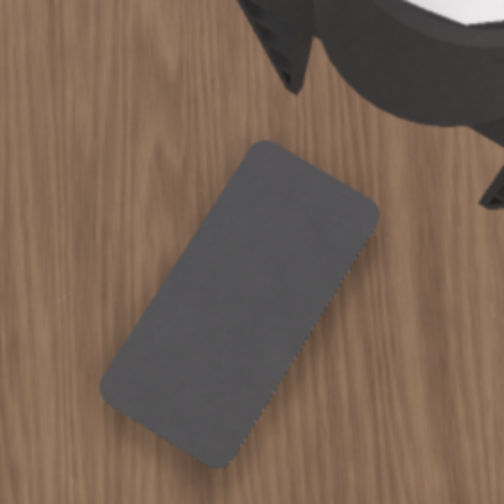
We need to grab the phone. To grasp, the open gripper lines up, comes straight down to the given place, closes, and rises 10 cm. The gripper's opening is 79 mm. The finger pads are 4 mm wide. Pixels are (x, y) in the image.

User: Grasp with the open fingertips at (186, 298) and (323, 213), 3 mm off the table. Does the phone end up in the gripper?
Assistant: No.
